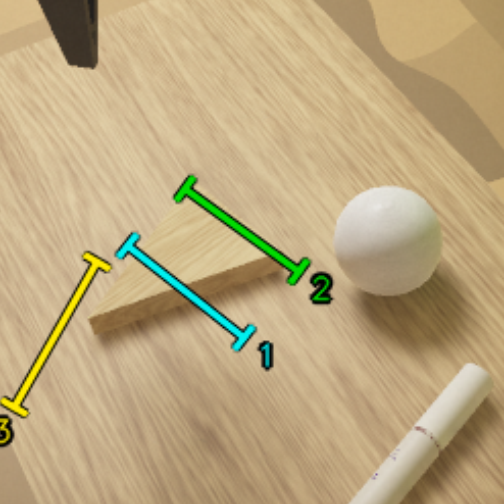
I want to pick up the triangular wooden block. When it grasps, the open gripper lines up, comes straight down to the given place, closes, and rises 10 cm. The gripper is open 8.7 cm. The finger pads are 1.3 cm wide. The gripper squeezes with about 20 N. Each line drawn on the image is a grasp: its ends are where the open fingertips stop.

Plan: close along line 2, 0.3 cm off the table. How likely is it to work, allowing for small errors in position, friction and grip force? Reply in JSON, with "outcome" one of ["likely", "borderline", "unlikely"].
{"outcome": "likely"}
